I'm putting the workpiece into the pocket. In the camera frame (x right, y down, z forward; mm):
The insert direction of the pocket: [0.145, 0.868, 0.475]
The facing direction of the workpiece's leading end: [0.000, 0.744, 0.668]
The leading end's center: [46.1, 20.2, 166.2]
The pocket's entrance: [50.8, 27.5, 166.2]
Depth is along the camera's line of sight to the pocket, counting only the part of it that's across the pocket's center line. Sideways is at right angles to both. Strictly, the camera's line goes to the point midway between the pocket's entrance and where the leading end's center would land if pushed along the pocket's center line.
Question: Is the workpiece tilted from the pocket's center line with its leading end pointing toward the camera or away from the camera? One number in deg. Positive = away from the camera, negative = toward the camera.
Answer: +11

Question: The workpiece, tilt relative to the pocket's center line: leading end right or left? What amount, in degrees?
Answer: left, 11°

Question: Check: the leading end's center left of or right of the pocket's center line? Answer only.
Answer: left

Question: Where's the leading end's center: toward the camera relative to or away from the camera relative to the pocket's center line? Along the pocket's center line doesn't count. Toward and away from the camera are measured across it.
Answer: away
